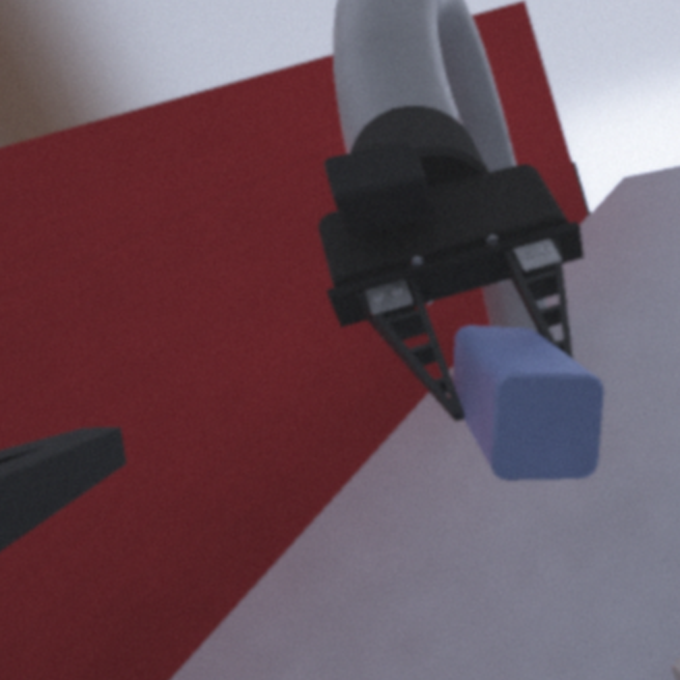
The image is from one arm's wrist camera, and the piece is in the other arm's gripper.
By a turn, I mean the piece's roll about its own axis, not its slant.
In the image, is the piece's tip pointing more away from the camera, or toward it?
toward
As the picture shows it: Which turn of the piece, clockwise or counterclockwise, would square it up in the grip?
counterclockwise
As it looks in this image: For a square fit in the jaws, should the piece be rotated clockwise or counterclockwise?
counterclockwise
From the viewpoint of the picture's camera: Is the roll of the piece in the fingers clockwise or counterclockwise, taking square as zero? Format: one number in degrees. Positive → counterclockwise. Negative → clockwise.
-20
